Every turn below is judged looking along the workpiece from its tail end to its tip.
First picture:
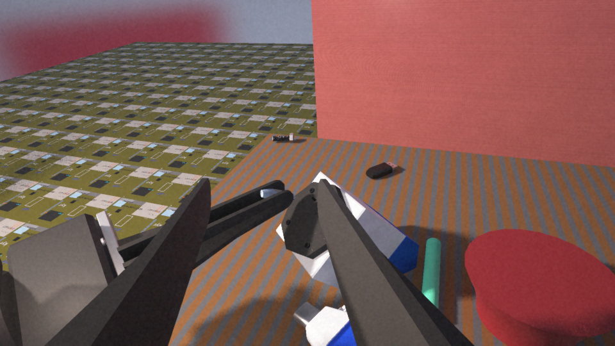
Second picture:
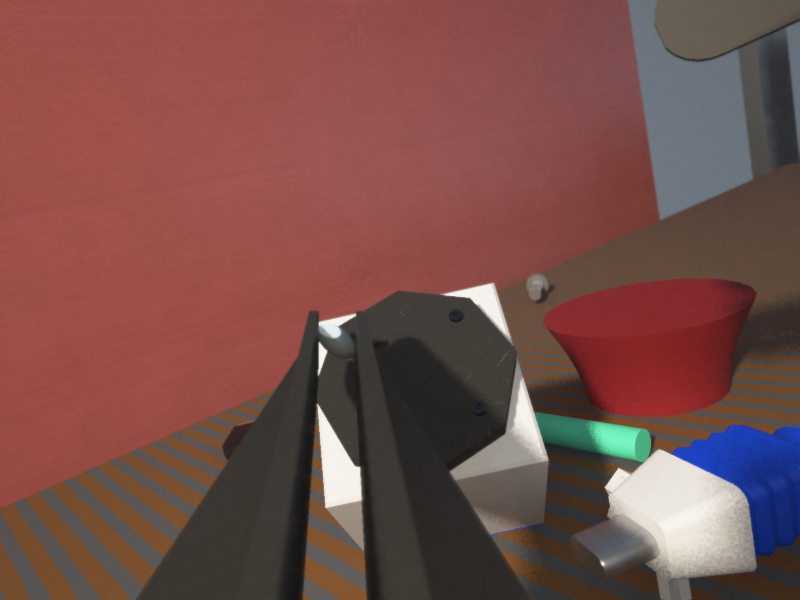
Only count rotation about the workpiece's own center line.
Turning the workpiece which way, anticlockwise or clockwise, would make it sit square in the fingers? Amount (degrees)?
anticlockwise, 21°
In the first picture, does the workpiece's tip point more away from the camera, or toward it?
away
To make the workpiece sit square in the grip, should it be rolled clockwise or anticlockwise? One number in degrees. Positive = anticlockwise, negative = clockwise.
21
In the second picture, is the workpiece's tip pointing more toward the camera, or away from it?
away
